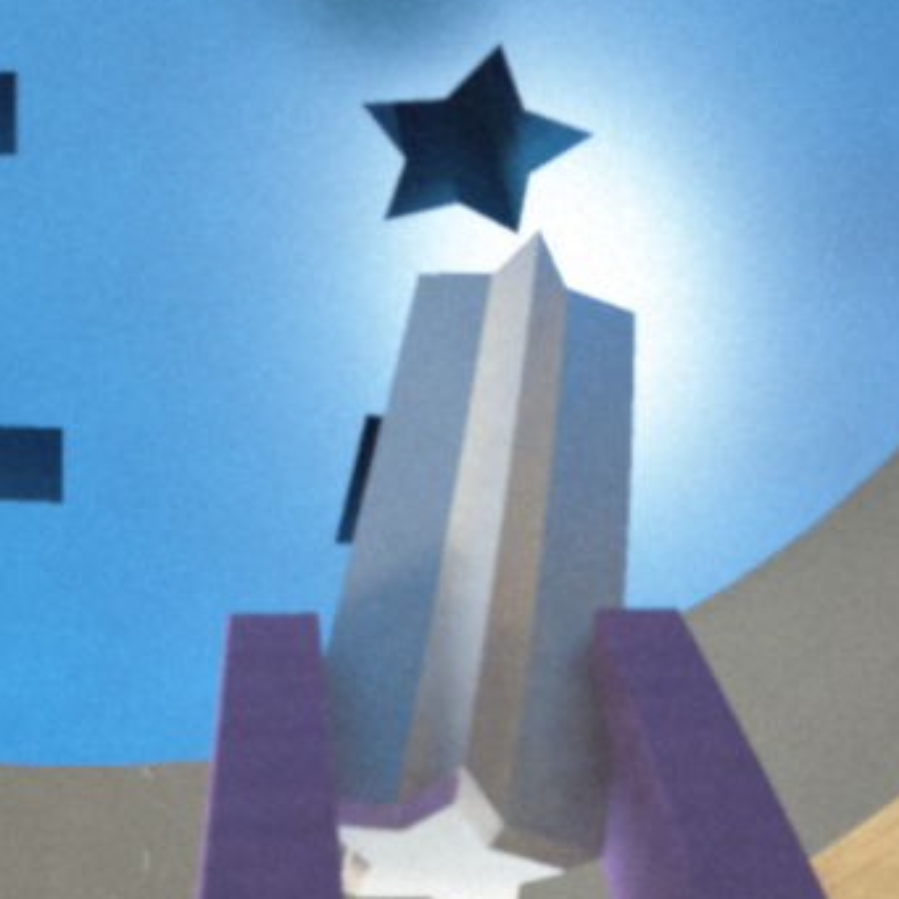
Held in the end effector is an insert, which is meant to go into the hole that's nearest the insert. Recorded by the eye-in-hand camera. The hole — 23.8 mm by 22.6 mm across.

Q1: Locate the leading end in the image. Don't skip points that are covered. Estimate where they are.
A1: (523, 311)

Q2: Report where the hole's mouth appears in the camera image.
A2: (472, 149)

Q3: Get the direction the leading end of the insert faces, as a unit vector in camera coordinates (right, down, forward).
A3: [0.23, -0.79, 0.56]

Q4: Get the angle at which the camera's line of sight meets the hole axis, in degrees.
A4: 34

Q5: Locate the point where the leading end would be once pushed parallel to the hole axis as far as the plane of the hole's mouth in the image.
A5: (485, 168)

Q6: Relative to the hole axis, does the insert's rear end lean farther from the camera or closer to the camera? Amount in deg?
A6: 6° closer

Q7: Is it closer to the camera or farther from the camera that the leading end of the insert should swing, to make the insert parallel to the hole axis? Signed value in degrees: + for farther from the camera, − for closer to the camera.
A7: -6

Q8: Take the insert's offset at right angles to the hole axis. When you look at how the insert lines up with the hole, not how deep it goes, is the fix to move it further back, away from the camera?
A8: No

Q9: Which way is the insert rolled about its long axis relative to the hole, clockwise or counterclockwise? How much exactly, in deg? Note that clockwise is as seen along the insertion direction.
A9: 7° counterclockwise

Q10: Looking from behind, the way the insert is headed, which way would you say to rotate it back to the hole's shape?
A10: Clockwise.

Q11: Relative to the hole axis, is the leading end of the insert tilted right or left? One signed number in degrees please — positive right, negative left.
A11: 13

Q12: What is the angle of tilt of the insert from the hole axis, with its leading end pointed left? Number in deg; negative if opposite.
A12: -13
